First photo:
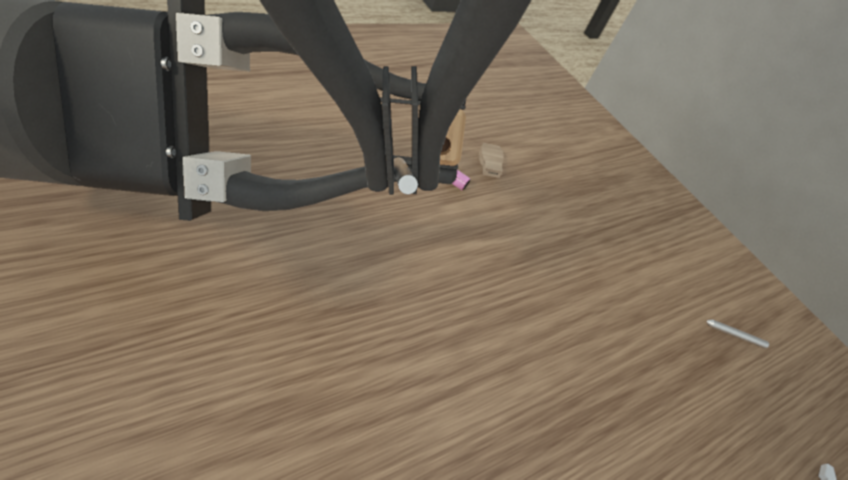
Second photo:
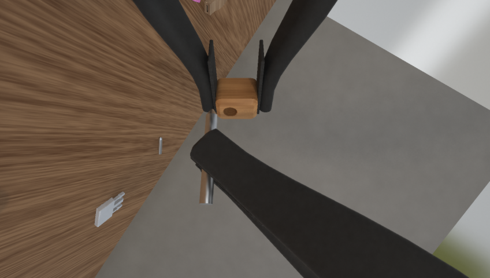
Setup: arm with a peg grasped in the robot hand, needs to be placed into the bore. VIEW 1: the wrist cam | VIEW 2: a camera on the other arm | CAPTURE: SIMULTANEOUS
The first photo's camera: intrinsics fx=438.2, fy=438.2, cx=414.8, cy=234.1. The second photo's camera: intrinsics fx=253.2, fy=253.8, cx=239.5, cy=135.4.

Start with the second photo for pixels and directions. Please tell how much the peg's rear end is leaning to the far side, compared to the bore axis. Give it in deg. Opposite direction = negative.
10

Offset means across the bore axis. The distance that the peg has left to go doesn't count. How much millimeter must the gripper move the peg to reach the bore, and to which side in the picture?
8.8 mm to the right

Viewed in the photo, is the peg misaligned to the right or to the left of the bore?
Left

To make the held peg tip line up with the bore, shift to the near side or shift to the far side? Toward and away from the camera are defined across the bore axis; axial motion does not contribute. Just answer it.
Far side

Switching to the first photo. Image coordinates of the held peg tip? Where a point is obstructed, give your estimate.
[397, 163]

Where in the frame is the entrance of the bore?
[441, 145]

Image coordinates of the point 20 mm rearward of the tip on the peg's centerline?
[402, 172]

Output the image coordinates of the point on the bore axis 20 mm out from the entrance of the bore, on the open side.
[441, 150]

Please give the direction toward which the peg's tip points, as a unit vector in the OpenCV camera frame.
[-0.11, -0.30, 0.95]

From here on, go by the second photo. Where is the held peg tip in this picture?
[212, 109]

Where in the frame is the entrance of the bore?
[230, 112]

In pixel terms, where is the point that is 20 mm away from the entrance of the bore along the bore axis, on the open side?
[229, 144]

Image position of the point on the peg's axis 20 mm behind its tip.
[209, 150]

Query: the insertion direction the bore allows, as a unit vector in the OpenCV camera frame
[0.00, -0.84, 0.54]

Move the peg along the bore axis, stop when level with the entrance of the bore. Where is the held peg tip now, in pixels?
[213, 91]

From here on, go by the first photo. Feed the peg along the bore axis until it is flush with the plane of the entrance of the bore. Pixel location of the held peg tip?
[400, 160]
